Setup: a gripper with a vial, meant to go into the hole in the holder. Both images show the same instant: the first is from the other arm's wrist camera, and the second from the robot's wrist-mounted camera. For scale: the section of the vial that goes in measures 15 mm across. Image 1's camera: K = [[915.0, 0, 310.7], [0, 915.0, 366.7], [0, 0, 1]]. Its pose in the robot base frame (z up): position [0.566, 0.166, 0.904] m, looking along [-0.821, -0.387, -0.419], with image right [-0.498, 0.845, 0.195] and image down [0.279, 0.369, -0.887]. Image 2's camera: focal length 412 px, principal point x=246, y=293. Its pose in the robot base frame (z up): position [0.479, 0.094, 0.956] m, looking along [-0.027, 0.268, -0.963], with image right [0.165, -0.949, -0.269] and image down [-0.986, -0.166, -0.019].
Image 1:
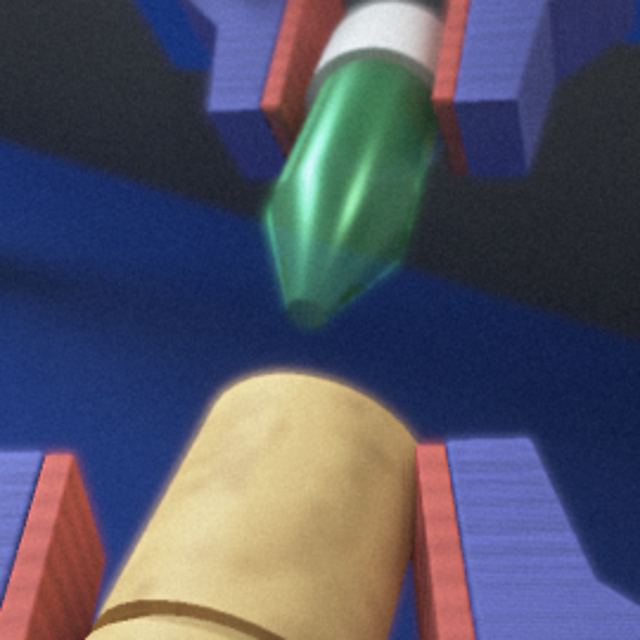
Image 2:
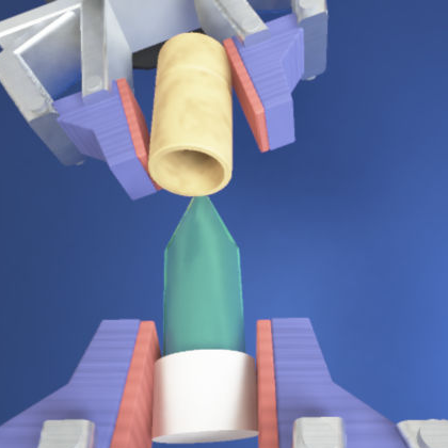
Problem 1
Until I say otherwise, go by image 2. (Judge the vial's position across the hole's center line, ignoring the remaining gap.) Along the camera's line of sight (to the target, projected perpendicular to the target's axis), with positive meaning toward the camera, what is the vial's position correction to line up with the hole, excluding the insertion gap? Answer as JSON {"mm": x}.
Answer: {"mm": -7}

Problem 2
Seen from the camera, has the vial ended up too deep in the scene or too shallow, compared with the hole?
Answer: Too shallow

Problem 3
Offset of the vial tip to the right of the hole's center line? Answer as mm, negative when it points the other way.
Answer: 3

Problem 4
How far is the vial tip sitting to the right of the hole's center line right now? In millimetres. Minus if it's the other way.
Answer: 3

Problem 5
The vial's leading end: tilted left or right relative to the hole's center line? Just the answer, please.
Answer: Left

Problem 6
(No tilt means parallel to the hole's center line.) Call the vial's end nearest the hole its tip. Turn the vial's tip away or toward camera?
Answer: toward

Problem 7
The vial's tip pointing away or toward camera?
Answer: away
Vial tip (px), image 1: x=306, y=314
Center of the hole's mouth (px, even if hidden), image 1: x=316, y=458
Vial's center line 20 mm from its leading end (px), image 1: x=349, y=194
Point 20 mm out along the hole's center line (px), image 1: x=373, y=319
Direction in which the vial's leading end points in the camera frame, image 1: [-0.23, 0.69, -0.69]
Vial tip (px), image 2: x=200, y=200
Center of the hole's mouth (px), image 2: x=190, y=173
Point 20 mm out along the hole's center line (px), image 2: x=186, y=246
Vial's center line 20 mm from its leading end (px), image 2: x=203, y=282
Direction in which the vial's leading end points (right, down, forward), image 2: [-0.07, -0.91, 0.42]
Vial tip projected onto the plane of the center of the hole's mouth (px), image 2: x=202, y=155
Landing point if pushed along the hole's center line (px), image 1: x=263, y=400
